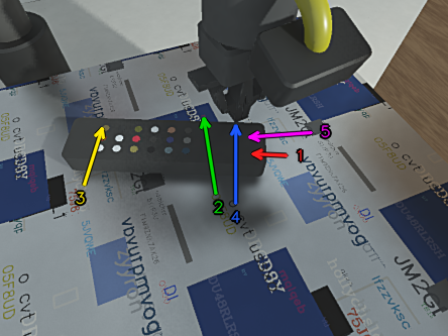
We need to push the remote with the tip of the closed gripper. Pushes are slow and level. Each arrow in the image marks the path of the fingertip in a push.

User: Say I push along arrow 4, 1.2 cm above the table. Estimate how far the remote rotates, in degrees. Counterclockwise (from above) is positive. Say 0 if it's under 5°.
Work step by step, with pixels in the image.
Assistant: The push goes from (235, 203) to (235, 126).
In the image, it goes mostly up.
The center of mass is at (167, 146).
The push's line passes right of the center of mass.
Pushing up, right of the center of mass, turns it counterclockwise.
Answer: 29
